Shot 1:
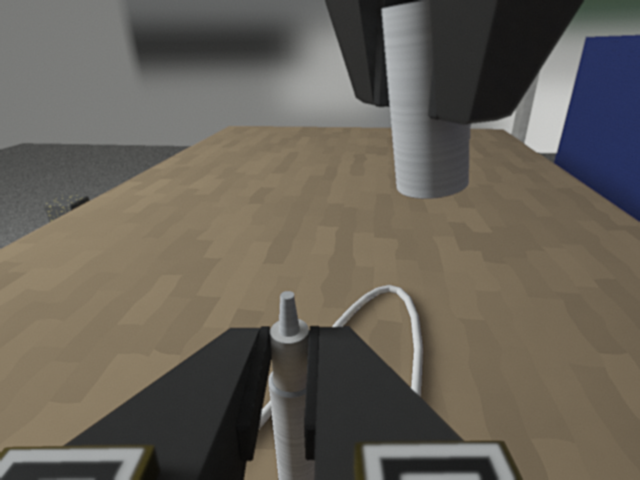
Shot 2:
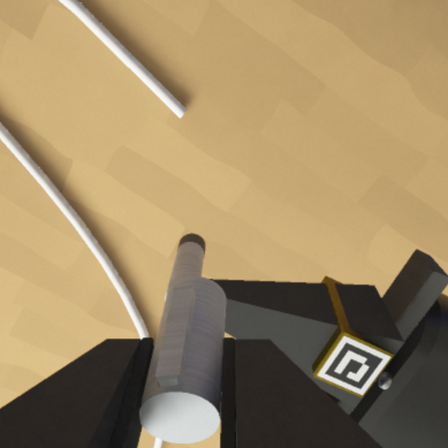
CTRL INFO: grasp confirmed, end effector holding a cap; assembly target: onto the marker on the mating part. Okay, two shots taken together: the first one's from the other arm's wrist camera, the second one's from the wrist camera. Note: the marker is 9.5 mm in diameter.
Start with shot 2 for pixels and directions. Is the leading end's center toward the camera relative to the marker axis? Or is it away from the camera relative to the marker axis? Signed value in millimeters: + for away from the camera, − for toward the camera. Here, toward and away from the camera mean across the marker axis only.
-29
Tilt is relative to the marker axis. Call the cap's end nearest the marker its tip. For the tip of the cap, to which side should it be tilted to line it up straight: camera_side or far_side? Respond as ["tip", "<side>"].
["tip", "far_side"]
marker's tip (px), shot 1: x=287, y=294
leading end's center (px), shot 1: x=432, y=185
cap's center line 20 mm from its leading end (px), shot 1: x=428, y=76
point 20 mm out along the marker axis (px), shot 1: x=281, y=207
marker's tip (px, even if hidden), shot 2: x=173, y=342
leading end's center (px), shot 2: x=196, y=299
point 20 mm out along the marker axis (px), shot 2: x=163, y=388
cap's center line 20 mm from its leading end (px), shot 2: x=186, y=367
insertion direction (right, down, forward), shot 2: [0.00, -0.39, 0.92]
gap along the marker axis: 23 mm
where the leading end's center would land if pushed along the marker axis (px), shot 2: x=202, y=256
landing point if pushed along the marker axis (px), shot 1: x=420, y=284
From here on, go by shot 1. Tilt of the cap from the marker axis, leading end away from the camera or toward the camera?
away
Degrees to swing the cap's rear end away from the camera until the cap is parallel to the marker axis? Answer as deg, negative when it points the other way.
3
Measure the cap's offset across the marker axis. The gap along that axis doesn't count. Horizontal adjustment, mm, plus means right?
-29 mm
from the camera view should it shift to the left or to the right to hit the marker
to the left
